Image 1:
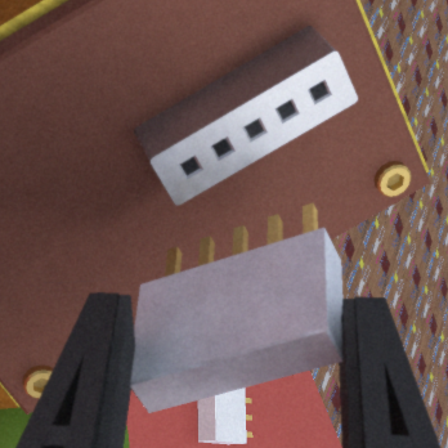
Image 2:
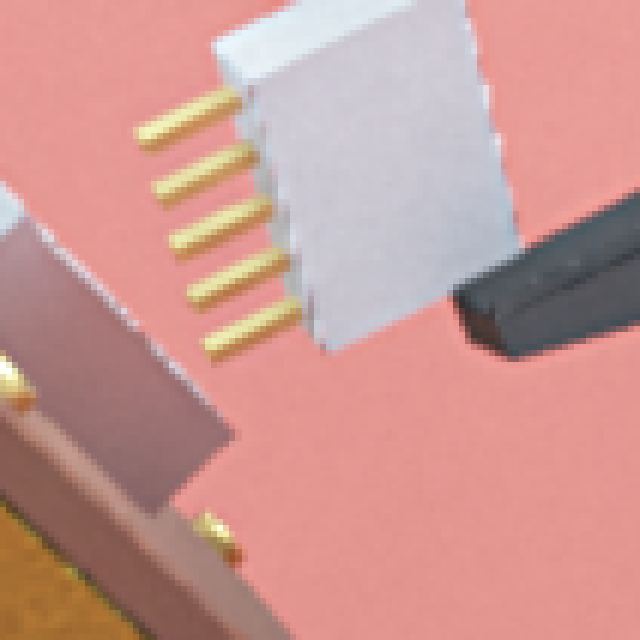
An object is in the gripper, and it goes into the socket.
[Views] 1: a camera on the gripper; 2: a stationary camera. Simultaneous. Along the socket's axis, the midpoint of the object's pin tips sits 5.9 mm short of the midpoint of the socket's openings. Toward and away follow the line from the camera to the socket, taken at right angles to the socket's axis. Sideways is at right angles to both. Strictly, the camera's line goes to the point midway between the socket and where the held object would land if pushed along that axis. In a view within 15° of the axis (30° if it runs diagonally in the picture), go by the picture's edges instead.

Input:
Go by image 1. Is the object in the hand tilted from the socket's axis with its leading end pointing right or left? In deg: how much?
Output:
right, 21°
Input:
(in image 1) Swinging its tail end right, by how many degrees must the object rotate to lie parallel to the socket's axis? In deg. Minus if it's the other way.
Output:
21
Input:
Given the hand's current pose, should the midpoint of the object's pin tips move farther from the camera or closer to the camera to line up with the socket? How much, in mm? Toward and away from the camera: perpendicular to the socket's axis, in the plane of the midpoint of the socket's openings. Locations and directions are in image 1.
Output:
closer, 8.5 mm
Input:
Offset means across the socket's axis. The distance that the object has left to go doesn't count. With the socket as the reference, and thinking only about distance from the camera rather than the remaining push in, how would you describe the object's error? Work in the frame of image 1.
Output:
Further from the camera than the target
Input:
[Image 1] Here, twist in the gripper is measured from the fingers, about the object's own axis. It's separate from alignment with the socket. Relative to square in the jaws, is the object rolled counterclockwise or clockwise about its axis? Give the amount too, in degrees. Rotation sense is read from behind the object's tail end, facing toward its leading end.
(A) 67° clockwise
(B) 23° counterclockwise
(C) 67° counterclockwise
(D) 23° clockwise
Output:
B
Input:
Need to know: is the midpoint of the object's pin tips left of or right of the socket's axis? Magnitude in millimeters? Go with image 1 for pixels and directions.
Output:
left, 9.2 mm
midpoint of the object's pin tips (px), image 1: [241, 230]
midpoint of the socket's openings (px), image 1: [255, 129]
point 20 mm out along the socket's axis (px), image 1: [306, 200]
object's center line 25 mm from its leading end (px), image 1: [234, 361]
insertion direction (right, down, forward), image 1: [-0.26, -0.55, 0.80]
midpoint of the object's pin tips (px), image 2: [175, 251]
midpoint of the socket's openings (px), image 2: [109, 298]
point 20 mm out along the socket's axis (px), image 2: [301, 110]
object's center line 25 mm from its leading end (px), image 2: [453, 114]
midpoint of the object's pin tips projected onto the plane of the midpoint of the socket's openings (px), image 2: [120, 305]
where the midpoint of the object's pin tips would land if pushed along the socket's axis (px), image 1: [228, 209]
